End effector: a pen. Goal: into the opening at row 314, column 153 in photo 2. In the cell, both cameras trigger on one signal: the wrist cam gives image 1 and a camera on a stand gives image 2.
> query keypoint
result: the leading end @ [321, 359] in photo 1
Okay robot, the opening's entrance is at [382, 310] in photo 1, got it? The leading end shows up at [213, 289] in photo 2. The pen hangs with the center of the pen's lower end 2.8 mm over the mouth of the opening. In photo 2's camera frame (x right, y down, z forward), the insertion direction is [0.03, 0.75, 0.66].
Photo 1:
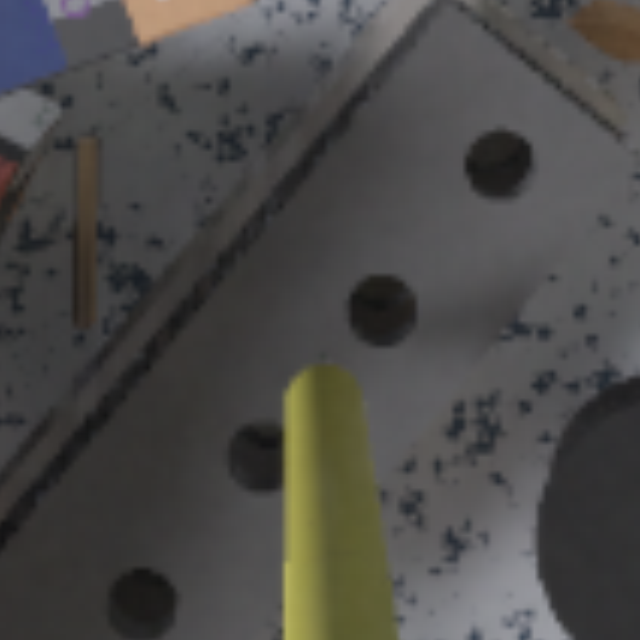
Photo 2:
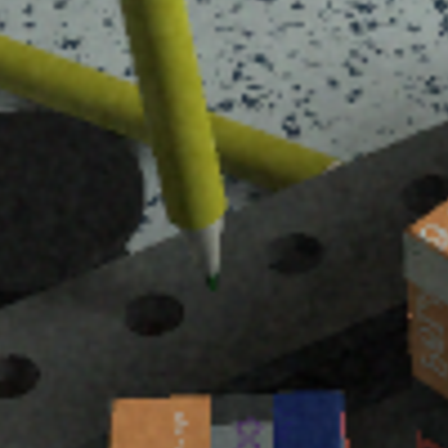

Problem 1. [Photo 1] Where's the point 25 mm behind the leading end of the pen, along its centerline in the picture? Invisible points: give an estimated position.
[325, 416]
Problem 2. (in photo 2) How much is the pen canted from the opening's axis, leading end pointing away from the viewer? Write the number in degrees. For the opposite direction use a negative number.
4
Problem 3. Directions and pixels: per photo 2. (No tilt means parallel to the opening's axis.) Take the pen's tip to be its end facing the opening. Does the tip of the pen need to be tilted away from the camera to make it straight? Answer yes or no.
no
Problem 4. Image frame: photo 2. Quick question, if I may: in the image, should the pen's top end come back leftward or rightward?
It should come back 4° rightward.
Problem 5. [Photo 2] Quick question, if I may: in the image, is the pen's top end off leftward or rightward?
It is off 4° leftward.
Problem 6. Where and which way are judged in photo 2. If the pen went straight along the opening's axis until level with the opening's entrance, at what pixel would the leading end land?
[214, 301]
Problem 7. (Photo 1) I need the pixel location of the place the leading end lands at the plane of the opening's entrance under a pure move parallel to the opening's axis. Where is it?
[321, 352]
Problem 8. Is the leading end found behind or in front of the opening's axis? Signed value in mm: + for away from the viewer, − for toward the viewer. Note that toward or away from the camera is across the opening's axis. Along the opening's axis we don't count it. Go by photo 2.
1.3
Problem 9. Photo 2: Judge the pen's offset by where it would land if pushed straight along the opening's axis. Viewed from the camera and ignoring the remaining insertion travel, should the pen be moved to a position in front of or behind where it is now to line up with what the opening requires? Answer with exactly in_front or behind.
in_front
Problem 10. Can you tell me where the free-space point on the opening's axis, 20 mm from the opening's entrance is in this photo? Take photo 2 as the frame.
[142, 225]
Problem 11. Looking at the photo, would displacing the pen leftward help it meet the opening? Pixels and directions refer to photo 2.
Yes
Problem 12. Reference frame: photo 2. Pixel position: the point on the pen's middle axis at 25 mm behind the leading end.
[191, 185]
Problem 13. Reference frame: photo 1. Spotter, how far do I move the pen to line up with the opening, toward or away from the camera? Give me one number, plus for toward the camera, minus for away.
+5.8 mm
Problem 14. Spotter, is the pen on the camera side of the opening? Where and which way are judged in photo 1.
No
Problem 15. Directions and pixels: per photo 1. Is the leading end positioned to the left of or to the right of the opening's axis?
Left
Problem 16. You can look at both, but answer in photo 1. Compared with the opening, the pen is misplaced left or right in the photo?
Left
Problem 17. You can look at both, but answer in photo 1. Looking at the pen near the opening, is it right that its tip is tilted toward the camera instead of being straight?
No
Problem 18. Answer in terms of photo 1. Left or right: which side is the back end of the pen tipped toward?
Right
